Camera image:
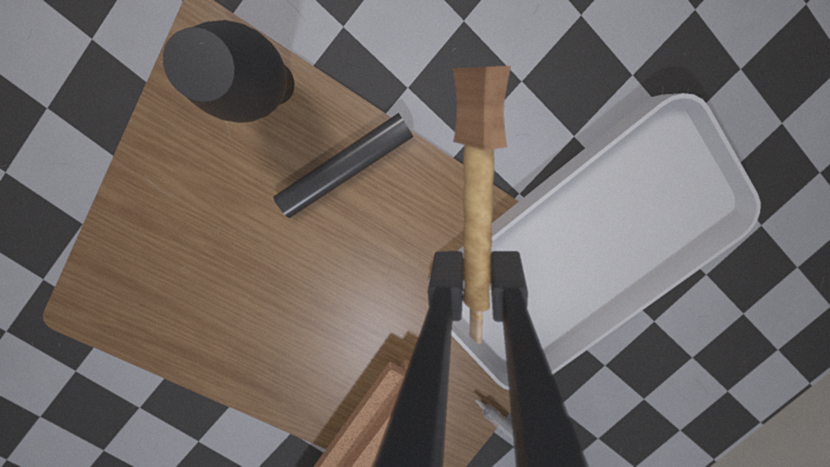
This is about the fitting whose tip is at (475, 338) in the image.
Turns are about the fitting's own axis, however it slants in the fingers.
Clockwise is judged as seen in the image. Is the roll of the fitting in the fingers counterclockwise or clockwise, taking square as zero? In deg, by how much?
counterclockwise, 32°
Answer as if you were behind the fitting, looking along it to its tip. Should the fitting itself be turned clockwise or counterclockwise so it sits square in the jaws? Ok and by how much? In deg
clockwise, 32°
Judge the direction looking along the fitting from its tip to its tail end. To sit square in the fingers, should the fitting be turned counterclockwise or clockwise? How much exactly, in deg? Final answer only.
counterclockwise, 32°
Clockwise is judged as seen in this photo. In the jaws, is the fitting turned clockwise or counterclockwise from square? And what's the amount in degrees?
counterclockwise, 32°
